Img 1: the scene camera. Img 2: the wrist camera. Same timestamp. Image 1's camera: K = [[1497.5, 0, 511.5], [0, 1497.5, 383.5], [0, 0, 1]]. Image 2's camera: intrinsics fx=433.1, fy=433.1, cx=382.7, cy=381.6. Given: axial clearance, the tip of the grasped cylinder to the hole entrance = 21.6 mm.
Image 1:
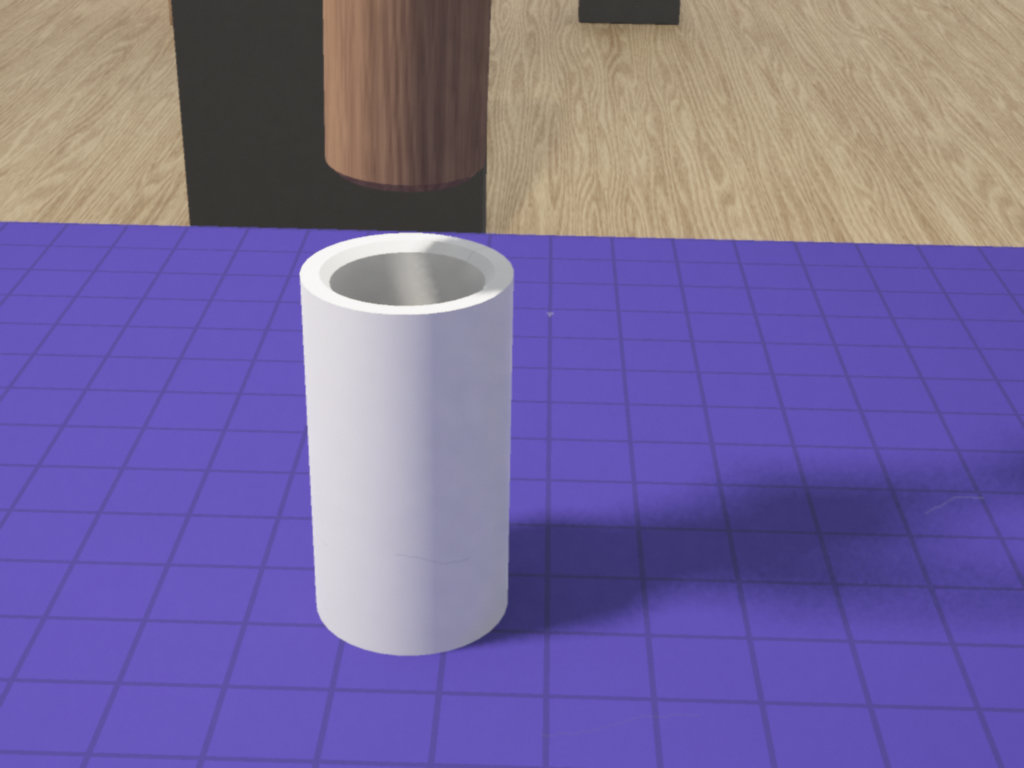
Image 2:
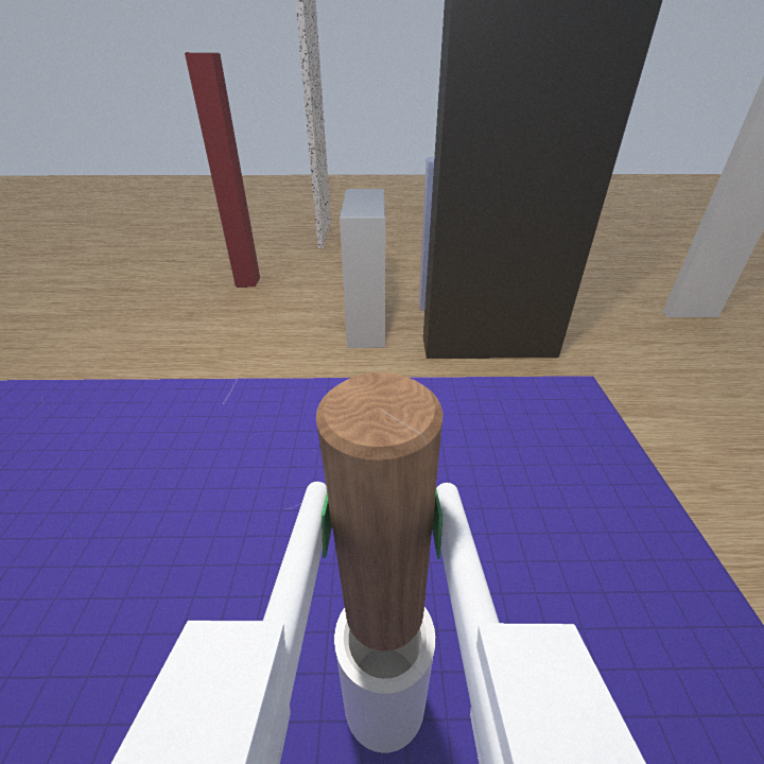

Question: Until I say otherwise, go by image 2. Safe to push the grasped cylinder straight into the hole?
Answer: Yes. It's lined up and straight, so slide it straight in.
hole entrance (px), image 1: [407, 271]
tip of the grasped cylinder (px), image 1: [405, 167]
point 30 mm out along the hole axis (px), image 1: [405, 125]
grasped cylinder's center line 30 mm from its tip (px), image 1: [407, 12]
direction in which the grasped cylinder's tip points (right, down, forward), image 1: [-0.04, 0.89, 0.46]
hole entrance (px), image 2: [385, 634]
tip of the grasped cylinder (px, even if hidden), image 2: [384, 609]
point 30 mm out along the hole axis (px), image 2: [385, 599]
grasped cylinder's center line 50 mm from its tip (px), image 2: [382, 538]
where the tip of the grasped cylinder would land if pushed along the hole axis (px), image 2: [384, 634]
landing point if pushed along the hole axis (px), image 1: [407, 271]
